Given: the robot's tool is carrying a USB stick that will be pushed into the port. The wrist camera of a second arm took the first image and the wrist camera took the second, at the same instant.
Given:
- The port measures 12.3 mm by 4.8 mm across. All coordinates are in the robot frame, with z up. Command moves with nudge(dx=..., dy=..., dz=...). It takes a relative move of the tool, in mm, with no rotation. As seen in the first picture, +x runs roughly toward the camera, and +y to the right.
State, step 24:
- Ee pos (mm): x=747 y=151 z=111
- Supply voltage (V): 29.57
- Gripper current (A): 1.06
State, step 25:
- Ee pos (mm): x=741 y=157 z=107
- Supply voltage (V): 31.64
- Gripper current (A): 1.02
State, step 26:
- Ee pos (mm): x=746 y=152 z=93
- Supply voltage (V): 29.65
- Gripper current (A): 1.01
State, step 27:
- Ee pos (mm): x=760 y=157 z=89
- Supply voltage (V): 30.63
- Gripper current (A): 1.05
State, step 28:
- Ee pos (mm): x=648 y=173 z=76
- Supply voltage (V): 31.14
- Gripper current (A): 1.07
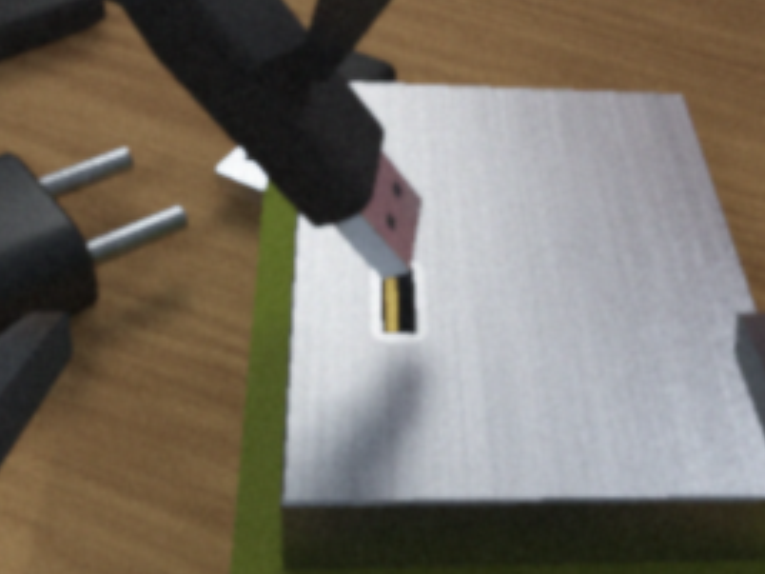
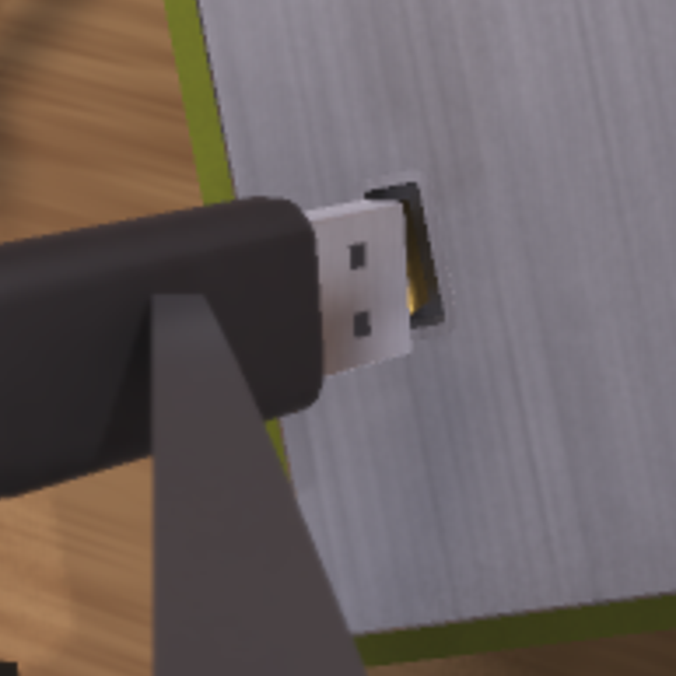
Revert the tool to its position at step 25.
nudge(dx=93, dy=-16, dz=31)

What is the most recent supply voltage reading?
31.14 V

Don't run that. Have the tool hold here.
nudge(dx=0, dy=0, dz=0)
